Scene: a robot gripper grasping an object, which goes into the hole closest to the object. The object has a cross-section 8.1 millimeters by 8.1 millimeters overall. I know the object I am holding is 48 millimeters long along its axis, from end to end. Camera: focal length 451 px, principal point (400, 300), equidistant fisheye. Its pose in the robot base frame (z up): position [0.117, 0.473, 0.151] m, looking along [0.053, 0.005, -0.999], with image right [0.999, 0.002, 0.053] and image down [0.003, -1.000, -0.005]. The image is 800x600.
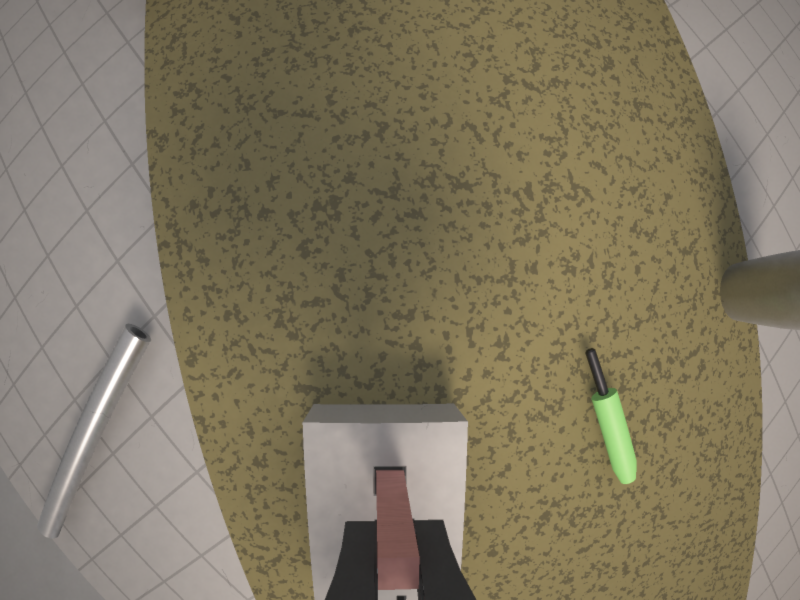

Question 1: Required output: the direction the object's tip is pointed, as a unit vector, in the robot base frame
[0.00, 0.00, -1.00]
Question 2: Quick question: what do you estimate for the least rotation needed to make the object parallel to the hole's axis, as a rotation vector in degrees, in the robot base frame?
[0, 0, 0]
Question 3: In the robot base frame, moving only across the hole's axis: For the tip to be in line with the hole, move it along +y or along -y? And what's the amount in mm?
0.0 mm
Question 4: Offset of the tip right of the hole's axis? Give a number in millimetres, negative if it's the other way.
0.0
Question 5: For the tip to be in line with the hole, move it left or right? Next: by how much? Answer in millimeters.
0.0 mm
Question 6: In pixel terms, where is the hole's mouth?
(389, 481)
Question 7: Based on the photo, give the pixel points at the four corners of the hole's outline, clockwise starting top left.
(374, 467), (405, 466), (405, 494), (374, 495)
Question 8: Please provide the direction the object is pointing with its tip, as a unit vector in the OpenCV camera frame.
[-0.05, 0.01, 1.00]
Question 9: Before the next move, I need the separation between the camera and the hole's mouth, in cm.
13.8 cm
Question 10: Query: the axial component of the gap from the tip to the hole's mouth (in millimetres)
1.5
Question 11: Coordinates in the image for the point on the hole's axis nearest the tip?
(390, 483)
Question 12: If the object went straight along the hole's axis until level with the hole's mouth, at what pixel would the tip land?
(389, 481)
